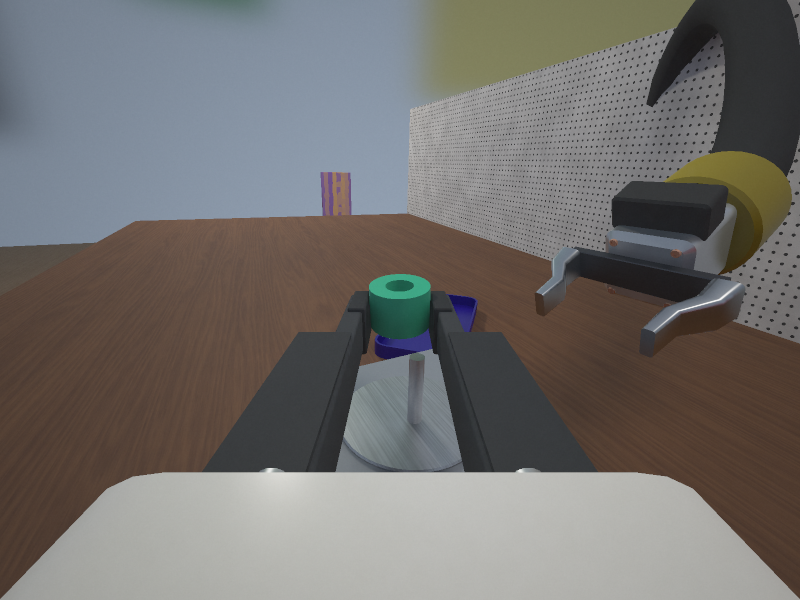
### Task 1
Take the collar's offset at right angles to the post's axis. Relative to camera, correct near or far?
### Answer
Near
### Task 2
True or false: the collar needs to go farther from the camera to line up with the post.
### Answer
False
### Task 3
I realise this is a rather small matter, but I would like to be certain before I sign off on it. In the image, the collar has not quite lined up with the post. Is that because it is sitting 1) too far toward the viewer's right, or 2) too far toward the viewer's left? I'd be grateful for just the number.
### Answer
2
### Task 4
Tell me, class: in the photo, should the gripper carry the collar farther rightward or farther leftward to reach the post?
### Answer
It should carry it farther rightward.
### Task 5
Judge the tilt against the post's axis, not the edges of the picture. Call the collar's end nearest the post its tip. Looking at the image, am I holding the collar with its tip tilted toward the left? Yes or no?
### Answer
No
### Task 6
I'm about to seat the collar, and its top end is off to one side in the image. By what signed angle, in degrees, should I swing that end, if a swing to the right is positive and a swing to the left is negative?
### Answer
2°
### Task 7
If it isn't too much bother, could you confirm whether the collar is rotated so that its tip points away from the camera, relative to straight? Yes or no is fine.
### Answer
Yes
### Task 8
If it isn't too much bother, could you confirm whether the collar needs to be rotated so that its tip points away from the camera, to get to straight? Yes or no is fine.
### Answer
No
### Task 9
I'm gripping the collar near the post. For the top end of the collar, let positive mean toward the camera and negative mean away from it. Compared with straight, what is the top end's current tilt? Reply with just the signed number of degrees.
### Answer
5
